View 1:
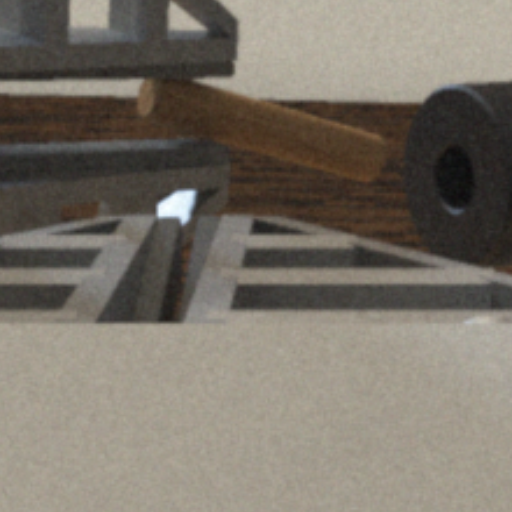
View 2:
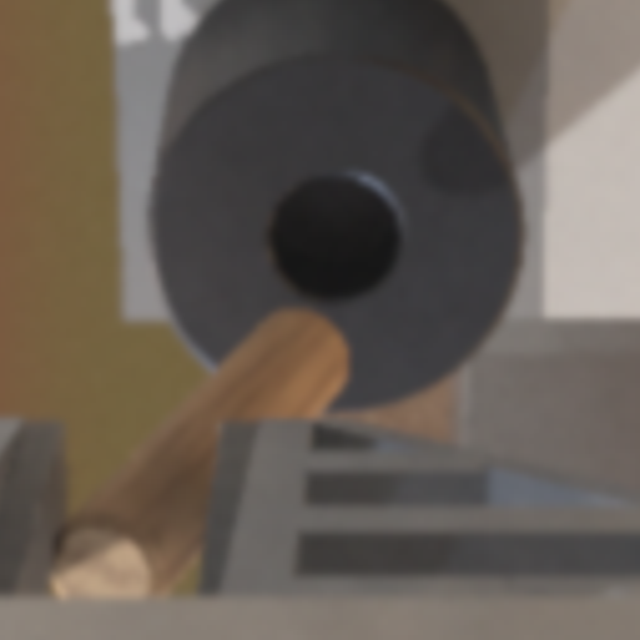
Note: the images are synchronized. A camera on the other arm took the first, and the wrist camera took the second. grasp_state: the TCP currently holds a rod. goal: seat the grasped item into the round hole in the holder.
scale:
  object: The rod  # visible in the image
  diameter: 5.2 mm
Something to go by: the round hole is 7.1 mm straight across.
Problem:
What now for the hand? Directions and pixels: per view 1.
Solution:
Tilt the rod's rear end 17 degrees down in the image and 5 degrees farther from the camera, pivoting on its tip. Move the rod 3 mm down in the image and 3 mm closer to the camera. Then guide it straight in.
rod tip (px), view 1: (373, 159)
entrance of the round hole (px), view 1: (453, 178)
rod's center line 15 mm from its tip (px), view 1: (259, 126)
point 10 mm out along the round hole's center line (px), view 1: (376, 185)
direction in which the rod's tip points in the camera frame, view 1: [0.80, 0.22, 0.56]
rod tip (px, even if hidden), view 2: (302, 354)
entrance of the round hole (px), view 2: (336, 239)
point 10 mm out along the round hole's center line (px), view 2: (339, 300)
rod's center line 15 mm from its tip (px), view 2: (206, 459)
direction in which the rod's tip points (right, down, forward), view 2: [0.27, -0.32, 0.91]
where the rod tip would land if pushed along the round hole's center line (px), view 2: (301, 302)
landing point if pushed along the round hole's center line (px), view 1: (436, 154)

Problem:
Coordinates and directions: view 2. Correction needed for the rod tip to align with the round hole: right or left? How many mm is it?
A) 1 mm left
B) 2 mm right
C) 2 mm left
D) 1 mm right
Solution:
B

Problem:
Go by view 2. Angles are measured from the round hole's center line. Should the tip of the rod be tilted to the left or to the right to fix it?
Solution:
The tip should be tilted to the left.

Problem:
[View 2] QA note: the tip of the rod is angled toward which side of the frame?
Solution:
Right
